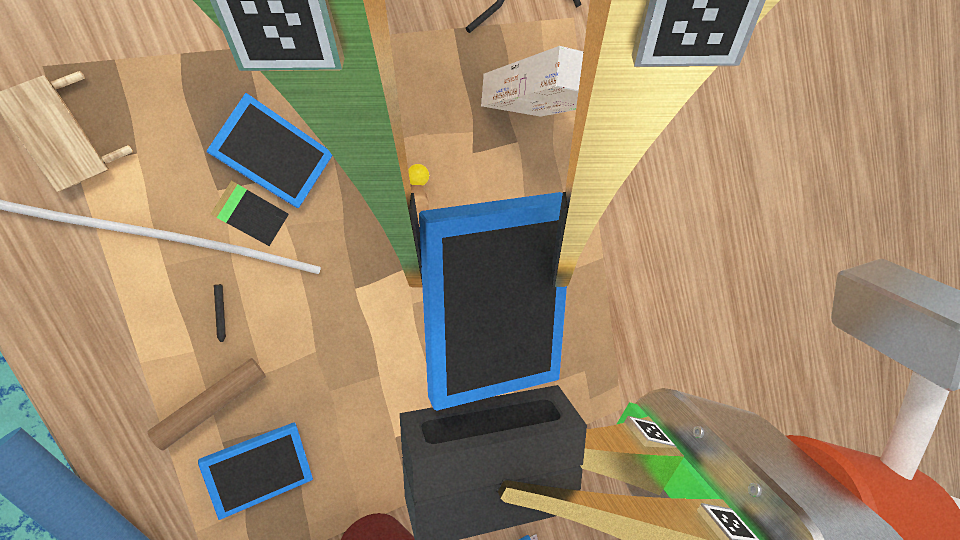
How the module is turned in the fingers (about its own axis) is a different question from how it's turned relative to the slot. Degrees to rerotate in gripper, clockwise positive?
+22°
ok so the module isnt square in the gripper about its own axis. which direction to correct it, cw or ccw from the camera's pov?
cw
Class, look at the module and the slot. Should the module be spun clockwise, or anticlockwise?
clockwise
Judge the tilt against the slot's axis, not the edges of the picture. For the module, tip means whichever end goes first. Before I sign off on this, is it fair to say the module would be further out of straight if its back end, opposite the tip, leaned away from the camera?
No
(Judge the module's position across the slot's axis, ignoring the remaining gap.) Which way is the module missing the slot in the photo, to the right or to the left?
It's missing it to the right.
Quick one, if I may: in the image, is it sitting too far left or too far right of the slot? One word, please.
right
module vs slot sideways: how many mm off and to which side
1 mm, right
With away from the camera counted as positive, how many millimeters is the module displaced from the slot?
-3 mm
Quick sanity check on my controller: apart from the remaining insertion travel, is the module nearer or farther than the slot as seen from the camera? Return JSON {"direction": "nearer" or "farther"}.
{"direction": "nearer"}
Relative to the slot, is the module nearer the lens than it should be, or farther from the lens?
Nearer
